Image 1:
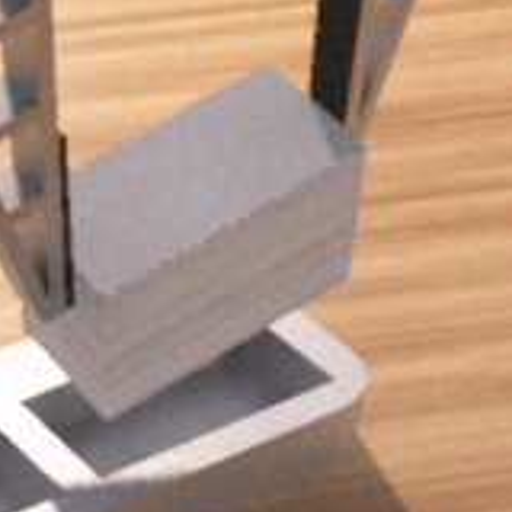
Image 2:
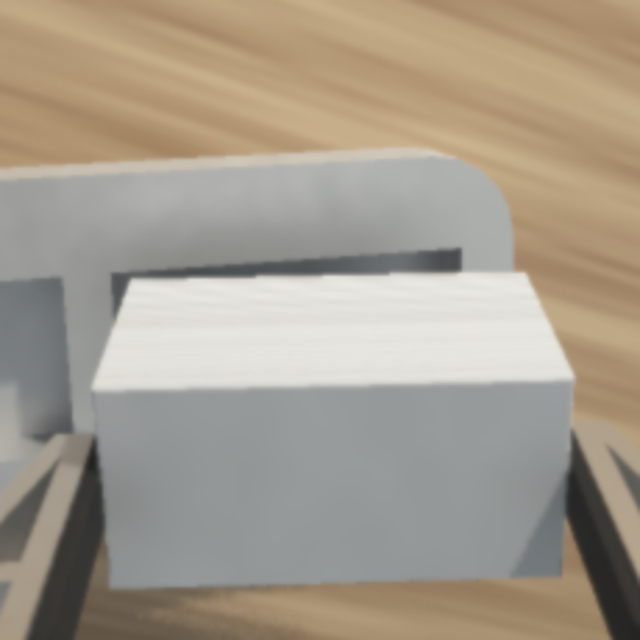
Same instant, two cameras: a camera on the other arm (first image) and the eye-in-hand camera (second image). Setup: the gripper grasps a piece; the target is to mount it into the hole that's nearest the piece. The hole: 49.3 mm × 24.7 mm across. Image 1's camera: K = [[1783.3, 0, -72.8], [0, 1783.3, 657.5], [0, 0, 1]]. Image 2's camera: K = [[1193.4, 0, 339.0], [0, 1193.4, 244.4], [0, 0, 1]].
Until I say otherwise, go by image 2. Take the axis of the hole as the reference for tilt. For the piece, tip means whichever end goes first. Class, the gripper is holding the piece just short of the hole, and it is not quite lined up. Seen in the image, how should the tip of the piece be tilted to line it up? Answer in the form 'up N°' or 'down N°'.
down 10°
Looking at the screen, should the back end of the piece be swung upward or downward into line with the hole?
upward
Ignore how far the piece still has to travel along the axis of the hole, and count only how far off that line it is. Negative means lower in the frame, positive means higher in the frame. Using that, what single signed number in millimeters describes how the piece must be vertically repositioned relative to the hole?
-1.9 mm
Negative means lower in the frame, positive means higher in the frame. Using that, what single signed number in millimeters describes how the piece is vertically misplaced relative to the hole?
+1.9 mm
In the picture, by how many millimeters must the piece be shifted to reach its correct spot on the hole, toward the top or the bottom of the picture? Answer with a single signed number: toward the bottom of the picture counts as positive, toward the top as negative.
+1.9 mm
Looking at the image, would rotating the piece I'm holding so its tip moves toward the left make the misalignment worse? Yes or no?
No
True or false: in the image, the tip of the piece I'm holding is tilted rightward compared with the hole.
True
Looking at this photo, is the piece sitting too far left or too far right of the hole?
It's sitting too far right.
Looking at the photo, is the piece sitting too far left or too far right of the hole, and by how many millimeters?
Too far right, 1.5 mm
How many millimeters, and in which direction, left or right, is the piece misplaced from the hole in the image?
1.5 mm, right
